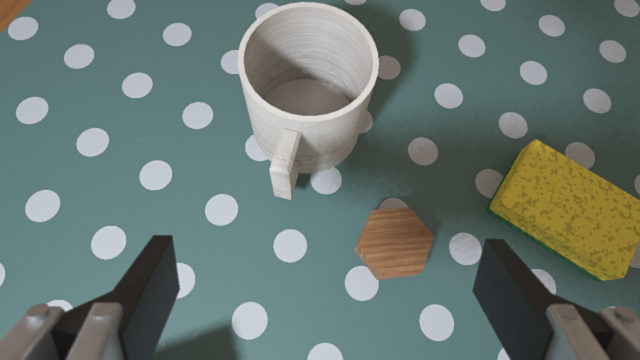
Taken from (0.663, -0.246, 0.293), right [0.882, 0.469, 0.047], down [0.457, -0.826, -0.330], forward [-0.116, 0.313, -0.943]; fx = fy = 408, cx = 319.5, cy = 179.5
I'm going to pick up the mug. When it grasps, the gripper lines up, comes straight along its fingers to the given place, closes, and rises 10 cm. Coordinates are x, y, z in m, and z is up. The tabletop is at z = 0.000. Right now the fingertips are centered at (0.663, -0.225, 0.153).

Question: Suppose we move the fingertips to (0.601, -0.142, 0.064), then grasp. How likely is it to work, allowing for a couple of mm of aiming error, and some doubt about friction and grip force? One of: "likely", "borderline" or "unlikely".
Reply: likely

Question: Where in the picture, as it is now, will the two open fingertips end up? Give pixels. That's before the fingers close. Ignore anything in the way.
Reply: (210, 116) and (374, 120)

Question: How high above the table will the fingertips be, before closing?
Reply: 0.064 m
